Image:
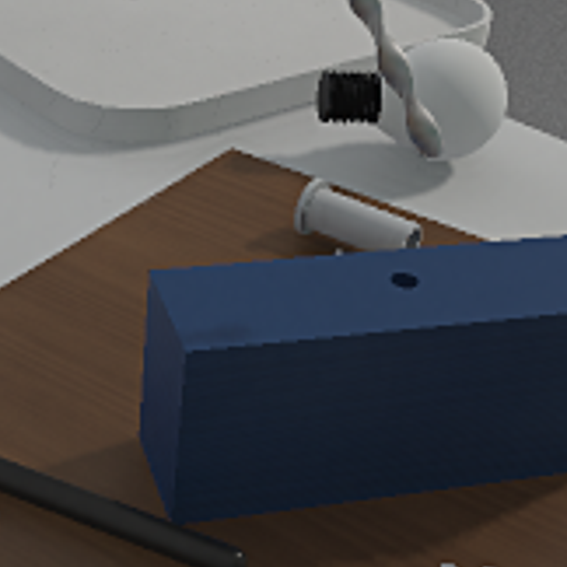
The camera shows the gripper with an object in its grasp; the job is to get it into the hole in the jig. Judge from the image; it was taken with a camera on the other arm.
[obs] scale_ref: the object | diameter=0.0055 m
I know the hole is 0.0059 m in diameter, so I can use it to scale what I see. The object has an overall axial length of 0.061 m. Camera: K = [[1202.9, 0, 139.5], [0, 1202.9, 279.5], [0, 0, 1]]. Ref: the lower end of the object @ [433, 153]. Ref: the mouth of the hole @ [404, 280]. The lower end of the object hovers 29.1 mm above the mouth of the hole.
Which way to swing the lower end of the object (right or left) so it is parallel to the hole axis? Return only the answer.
Left

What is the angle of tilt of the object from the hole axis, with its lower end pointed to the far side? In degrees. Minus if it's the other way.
-1
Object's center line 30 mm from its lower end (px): [368, 11]
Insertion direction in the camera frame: [-0.05, 0.84, 0.54]
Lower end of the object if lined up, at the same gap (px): [430, 151]
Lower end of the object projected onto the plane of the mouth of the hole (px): [407, 283]
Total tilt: 32 degrees
